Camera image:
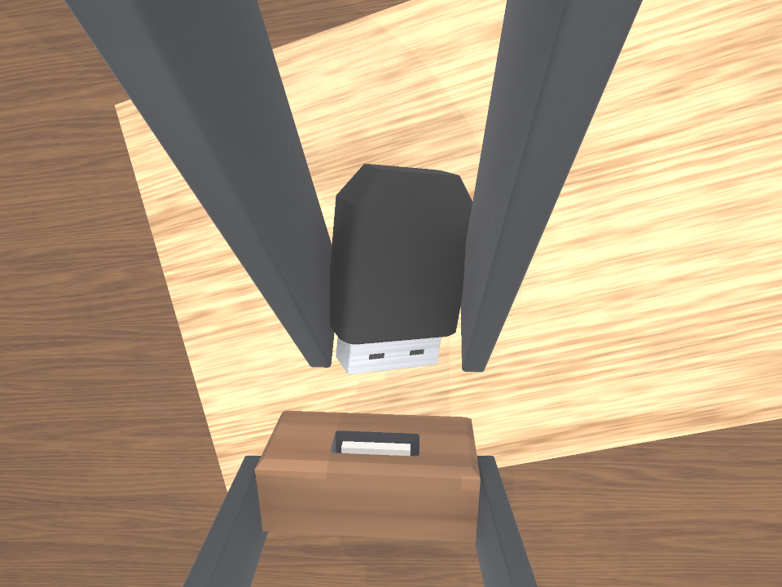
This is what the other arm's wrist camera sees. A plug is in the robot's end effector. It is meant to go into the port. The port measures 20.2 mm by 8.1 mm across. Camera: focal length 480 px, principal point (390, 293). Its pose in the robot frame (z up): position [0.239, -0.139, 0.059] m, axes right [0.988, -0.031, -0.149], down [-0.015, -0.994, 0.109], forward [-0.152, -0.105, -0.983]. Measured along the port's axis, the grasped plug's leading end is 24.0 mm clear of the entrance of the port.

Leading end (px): (387, 360)
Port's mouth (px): (375, 442)
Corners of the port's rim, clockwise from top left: (335, 430), (419, 433), (419, 456), (329, 452)
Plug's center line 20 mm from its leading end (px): (399, 267)
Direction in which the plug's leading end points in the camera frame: [-0.12, 0.94, 0.33]
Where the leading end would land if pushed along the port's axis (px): (387, 456)

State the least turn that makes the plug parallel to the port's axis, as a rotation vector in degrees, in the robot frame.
[2, -2, 7]

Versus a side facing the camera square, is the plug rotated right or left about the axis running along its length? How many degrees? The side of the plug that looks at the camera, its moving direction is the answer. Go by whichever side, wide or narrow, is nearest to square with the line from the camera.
28° right

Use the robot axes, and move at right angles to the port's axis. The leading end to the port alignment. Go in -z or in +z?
-z

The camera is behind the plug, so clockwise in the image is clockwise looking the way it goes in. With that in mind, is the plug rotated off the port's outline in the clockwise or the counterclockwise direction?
It's rotated off in the counterclockwise direction.

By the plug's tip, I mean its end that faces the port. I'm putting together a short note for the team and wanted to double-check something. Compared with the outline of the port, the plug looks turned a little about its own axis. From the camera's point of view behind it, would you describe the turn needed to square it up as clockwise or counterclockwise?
Clockwise

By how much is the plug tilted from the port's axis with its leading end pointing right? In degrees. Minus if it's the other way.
-7

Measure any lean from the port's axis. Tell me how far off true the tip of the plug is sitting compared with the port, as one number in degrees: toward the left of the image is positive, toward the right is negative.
7°

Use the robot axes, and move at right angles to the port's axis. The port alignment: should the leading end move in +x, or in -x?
-x

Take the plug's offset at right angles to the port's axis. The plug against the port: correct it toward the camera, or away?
away

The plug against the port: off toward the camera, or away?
toward the camera

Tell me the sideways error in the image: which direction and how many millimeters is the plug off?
Right, 2.7 mm

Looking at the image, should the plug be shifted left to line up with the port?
Yes

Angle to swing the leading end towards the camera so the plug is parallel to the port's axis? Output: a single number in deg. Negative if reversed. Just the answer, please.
-1

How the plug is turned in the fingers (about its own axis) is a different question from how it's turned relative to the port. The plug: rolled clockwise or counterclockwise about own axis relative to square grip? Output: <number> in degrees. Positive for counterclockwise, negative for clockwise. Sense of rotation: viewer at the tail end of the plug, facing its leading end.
29
